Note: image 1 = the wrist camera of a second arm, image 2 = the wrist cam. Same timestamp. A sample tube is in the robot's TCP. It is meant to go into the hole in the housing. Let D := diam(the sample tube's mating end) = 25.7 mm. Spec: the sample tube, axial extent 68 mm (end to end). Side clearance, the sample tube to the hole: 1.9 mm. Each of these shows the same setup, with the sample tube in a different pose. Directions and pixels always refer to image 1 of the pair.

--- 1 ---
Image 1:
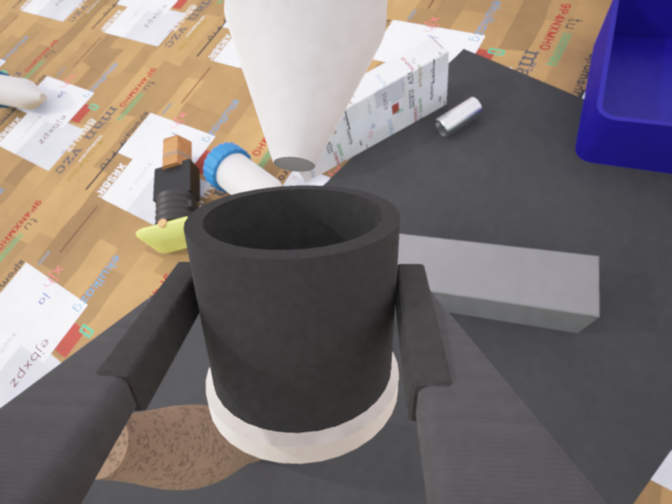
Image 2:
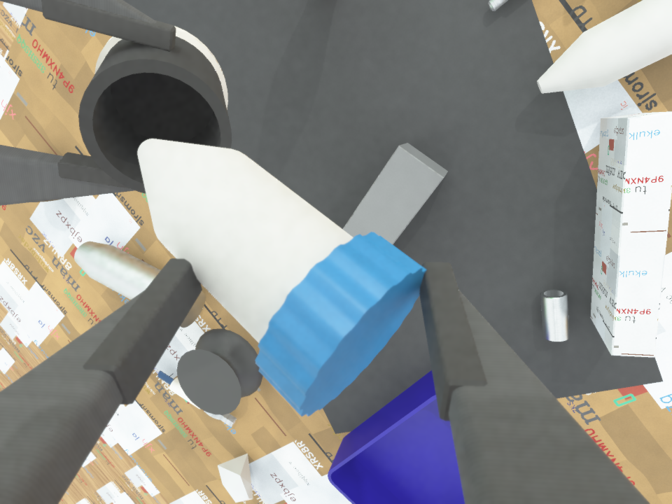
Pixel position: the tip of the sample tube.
(294, 164)

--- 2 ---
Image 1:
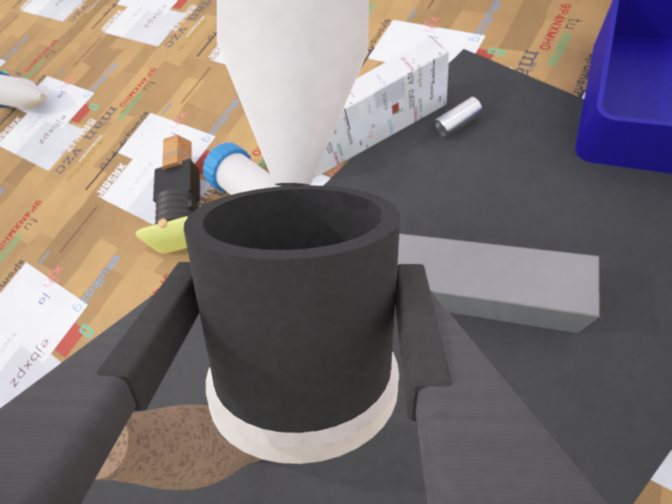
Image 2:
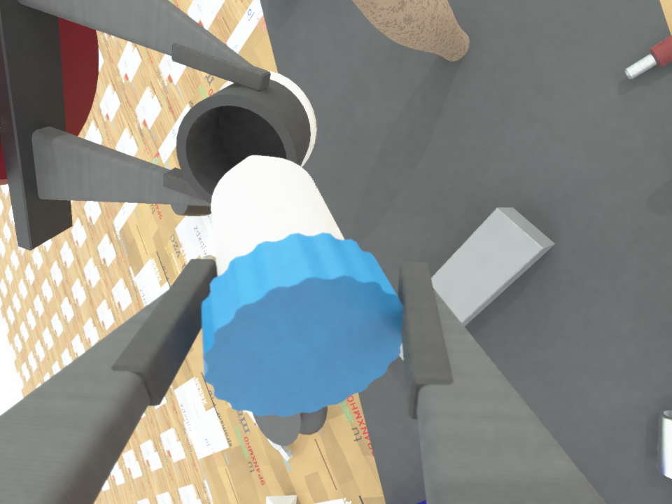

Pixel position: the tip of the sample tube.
(292, 184)

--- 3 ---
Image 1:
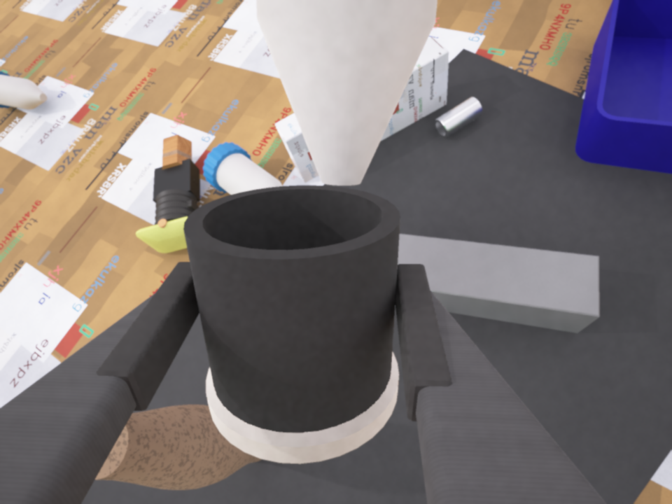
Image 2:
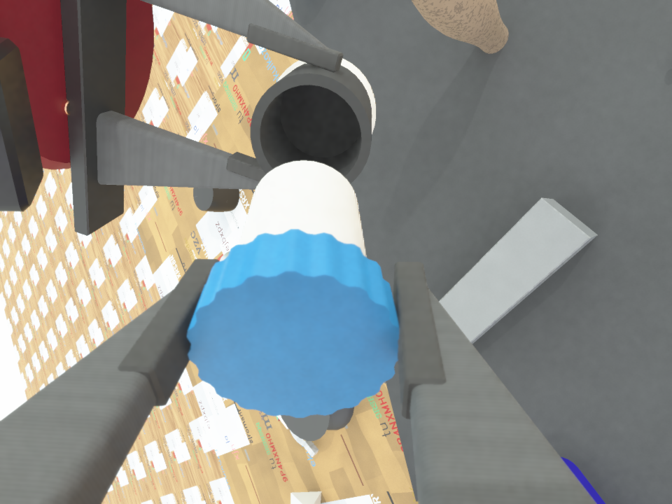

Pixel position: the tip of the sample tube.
(341, 182)
